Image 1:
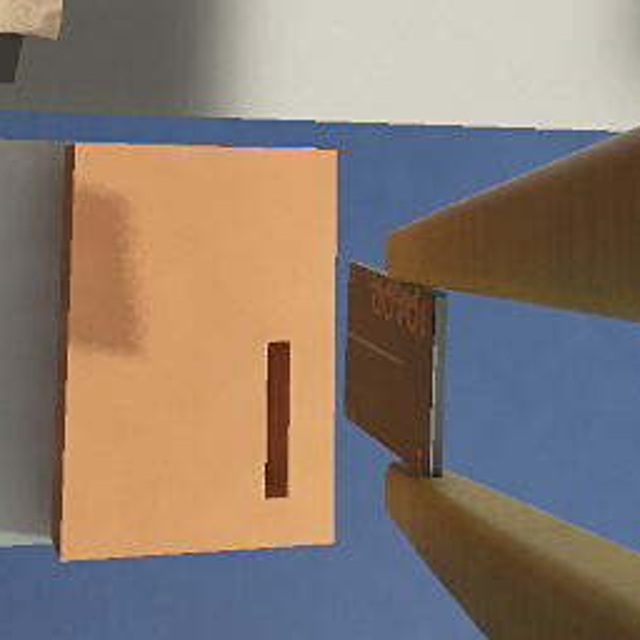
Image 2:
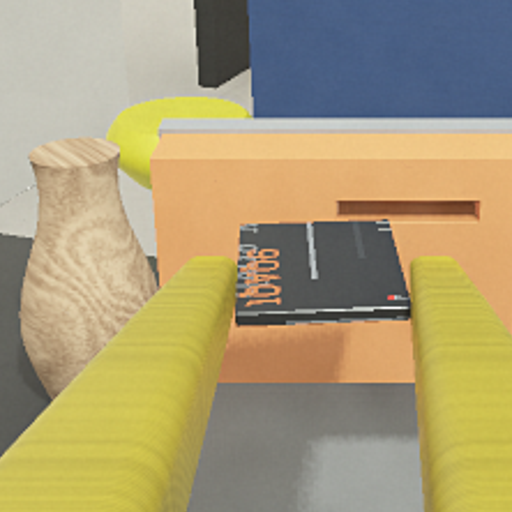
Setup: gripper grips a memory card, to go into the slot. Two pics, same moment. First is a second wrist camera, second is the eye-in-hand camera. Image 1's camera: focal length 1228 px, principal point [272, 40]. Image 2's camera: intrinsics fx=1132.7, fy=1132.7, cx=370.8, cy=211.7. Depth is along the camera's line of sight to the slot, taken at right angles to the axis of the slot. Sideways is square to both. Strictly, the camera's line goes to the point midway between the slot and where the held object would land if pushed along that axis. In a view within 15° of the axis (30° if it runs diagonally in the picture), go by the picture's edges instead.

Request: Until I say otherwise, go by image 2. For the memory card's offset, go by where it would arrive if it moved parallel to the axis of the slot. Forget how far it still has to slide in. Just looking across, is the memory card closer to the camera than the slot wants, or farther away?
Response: closer
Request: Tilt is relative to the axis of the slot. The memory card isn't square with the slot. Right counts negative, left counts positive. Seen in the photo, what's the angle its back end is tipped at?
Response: -5°
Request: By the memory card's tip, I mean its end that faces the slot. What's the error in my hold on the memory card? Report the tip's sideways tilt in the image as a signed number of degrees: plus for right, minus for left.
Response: -5°
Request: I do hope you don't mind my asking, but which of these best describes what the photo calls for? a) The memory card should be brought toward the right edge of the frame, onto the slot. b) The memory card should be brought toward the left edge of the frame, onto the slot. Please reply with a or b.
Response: a
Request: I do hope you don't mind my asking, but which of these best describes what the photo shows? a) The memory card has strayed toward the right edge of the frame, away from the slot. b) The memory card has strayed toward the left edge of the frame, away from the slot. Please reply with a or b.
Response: b
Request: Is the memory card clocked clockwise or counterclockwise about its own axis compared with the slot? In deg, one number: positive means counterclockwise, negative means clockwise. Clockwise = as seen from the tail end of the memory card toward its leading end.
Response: 0
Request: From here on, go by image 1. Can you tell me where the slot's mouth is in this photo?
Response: [277, 419]
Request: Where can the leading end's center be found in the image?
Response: [351, 337]
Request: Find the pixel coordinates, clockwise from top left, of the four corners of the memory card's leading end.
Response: [348, 260], [360, 260], [355, 414], [342, 415]
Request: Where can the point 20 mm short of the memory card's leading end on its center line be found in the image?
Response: [402, 365]
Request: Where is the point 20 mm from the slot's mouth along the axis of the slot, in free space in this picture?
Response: [314, 442]
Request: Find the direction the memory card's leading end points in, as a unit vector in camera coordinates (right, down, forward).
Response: [-0.30, 0.03, 0.95]
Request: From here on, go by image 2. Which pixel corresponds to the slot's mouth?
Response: [407, 212]
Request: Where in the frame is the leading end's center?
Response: [314, 227]
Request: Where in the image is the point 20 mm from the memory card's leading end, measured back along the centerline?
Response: [320, 279]
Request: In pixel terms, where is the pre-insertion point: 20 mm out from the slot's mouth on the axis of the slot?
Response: [411, 258]
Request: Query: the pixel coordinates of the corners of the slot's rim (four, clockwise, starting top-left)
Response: [336, 202], [479, 202], [478, 221], [336, 221]
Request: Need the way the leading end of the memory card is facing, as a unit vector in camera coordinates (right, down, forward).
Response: [-0.09, -0.37, 0.93]
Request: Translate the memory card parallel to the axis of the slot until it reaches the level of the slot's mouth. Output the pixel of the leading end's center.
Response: [320, 181]
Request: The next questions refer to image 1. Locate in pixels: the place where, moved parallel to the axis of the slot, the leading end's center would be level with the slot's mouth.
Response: [311, 324]
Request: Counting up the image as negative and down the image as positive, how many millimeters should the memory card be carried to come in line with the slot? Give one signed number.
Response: +16.7 mm
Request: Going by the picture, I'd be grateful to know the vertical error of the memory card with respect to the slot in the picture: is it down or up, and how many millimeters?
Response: Up, 16.7 mm
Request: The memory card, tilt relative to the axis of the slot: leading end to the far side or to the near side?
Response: Near side
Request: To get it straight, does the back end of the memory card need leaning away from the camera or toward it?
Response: Toward the camera
